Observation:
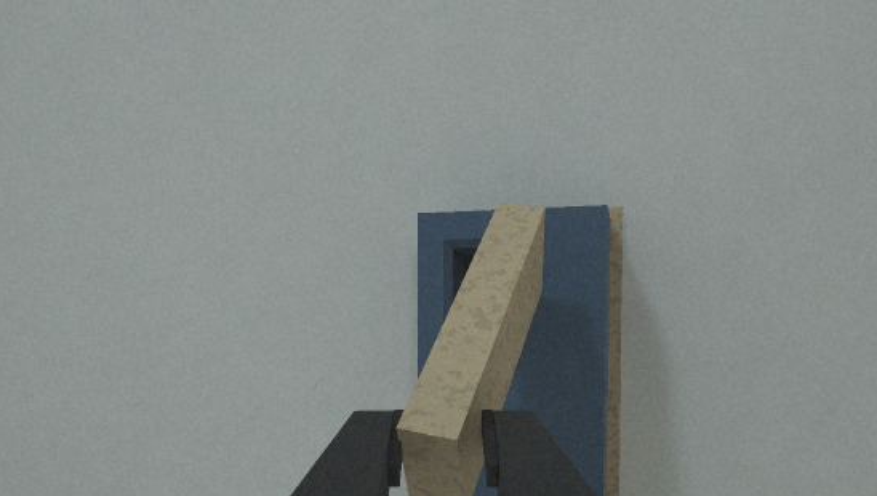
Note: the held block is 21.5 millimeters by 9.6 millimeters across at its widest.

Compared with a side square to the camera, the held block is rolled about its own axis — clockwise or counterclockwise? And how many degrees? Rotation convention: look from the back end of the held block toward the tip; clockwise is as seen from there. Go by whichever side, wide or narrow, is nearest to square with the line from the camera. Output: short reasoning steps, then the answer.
Across its tip, its midline runs from (499, 245) to (543, 251)
Square to the camera, that would run from (500, 240) to (542, 256)
So it's rolled about 17° counterclockwise
=> 17° counterclockwise
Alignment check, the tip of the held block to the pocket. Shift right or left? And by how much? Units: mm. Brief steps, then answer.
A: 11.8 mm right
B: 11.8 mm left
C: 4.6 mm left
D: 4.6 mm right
Tip at (521, 248), pocket at (475, 298)
Gap along the axis ≈ 8.5 mm
Pushed straight in, it lands at (526, 253)
Its miss has a component of 51.5 px right
Scale that way ≈ 4.35 px/mm
Offset = 51.5 / 4.35 = 11.8 mm
=> B
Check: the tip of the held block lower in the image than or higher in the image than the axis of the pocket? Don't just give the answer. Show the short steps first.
Tip at (521, 248), pocket at (475, 298)
Gap along the axis ≈ 8.5 mm
Pushed straight in, it lands at (526, 253)
Its miss has a component of 43.9 px toward the top of the picture
Scale that way ≈ 4.44 px/mm
Offset = 43.9 / 4.44 = 9.9 mm
=> Higher
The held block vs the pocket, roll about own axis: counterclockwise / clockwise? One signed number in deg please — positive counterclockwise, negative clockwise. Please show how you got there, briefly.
Across its tip, its midline runs from (499, 245) to (543, 251)
Matched to the pocket, that would run from (499, 248) to (543, 248)
So it's rolled about 9° clockwise
=> -9
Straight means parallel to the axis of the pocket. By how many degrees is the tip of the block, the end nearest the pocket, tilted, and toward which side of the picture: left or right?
7° to the right
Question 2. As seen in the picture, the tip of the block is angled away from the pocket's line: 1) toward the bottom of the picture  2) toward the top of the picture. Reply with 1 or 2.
2
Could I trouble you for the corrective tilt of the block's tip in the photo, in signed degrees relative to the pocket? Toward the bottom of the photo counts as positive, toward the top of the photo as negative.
+42°
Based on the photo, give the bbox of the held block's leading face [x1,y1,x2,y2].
[498, 202, 545, 290]
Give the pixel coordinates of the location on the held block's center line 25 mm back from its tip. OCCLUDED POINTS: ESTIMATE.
(491, 325)
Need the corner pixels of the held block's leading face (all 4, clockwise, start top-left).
(498, 202), (545, 207), (542, 290), (500, 284)
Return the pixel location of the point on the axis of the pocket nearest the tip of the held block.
(467, 295)
